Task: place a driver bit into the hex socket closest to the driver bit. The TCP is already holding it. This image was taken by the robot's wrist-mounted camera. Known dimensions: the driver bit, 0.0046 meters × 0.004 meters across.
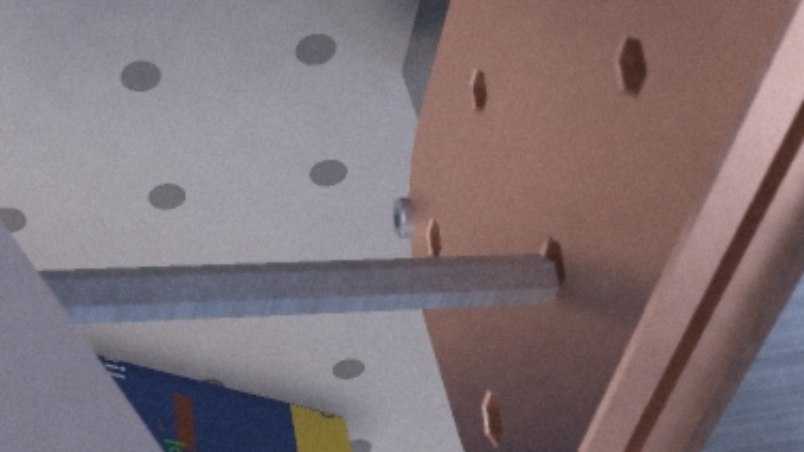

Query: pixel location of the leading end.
[548, 278]

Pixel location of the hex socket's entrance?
[552, 264]

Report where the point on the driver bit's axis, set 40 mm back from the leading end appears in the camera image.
[136, 294]

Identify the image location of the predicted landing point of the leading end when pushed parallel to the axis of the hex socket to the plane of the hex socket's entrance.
[552, 278]

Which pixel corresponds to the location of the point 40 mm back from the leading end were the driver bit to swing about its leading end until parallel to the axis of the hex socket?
[130, 276]

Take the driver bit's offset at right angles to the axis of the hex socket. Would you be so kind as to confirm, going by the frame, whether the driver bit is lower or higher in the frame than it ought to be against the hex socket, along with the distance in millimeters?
Lower, 1.3 mm

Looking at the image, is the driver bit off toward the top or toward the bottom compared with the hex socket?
It's off toward the bottom of the image.

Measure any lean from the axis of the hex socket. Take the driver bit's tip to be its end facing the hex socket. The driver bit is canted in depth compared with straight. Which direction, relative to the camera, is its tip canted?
Away from the camera

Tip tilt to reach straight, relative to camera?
6.5° toward the camera.

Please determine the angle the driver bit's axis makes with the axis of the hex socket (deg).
6.9°
